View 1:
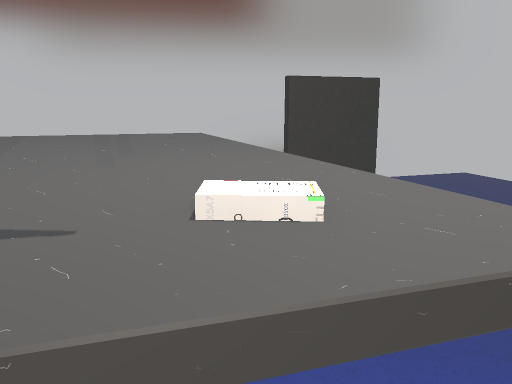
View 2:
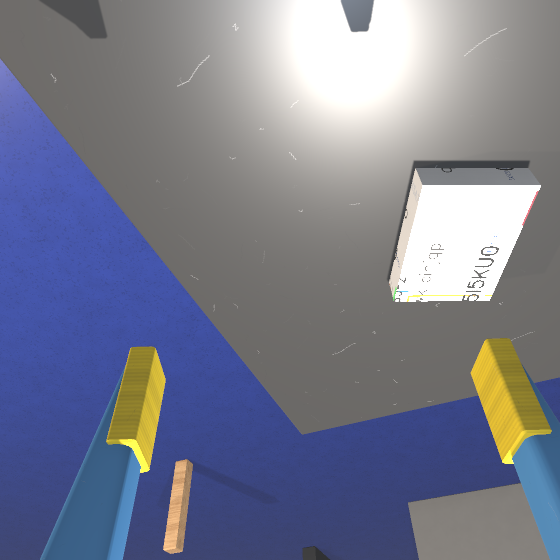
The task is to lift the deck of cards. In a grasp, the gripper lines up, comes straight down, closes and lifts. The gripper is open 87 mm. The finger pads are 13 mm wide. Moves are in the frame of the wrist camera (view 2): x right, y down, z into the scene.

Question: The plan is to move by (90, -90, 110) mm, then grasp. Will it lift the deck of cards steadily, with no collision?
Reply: No.
